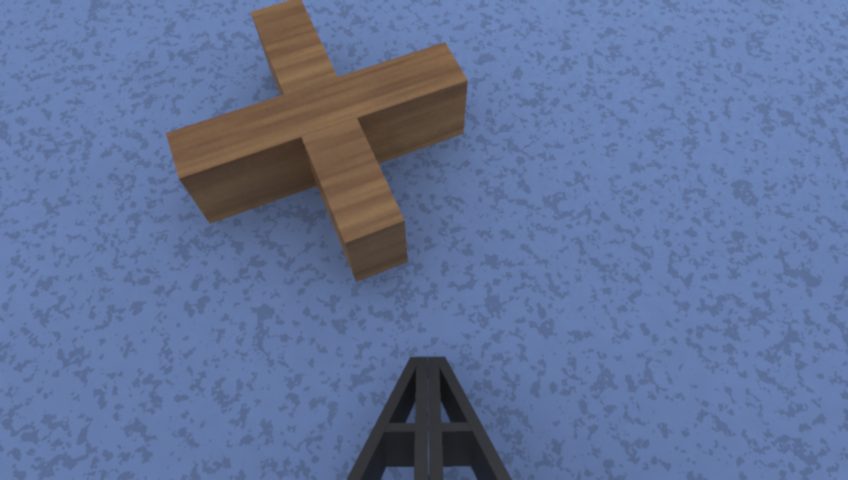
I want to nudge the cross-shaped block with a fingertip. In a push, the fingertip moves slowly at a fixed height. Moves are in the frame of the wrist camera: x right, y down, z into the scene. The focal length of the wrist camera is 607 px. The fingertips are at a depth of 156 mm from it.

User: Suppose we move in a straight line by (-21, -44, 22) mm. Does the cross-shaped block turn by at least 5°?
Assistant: No

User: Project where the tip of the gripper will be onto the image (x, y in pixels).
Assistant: (355, 206)

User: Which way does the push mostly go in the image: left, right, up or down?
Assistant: up

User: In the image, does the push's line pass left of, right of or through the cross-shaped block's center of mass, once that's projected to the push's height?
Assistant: Through it
